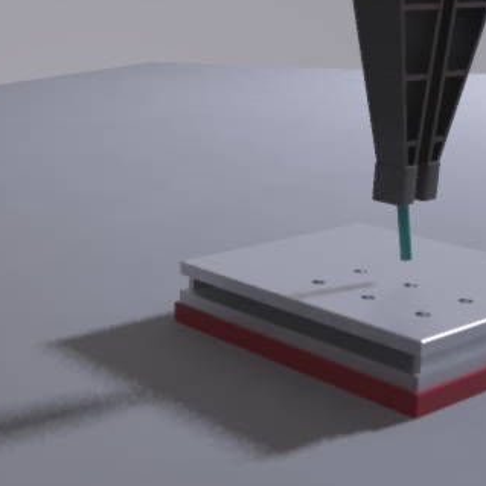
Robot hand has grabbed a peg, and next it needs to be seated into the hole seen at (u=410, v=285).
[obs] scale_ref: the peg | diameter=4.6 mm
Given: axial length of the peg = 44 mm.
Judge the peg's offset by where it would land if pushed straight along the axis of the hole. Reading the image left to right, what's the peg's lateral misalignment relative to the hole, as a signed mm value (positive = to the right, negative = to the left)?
-2 mm
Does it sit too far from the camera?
Yes.
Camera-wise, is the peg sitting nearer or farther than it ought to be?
farther
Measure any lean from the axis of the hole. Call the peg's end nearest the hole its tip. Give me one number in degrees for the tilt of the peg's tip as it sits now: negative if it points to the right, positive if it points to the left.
-8°
